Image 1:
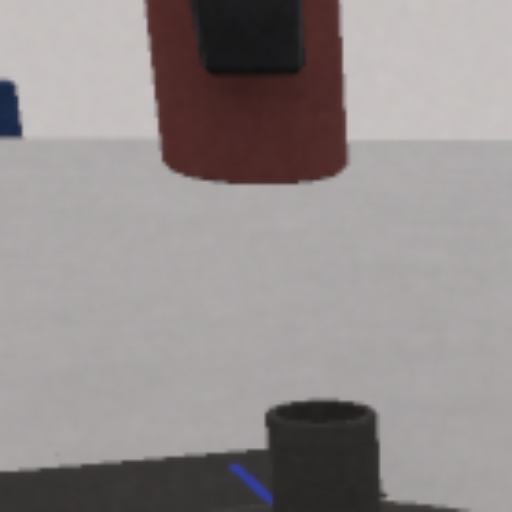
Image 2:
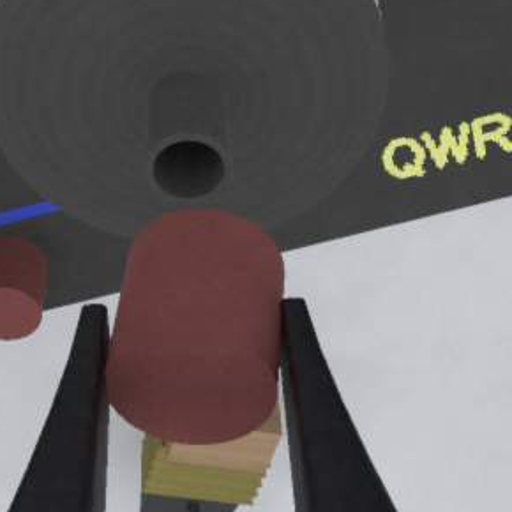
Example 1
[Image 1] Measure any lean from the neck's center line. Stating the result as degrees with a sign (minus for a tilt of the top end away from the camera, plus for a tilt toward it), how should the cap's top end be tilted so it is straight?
-7°
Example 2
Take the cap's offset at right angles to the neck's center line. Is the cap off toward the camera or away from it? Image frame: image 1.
away
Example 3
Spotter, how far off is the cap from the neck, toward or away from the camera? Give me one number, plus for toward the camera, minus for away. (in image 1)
-1.7 mm
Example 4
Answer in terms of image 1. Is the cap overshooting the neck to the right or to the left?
left
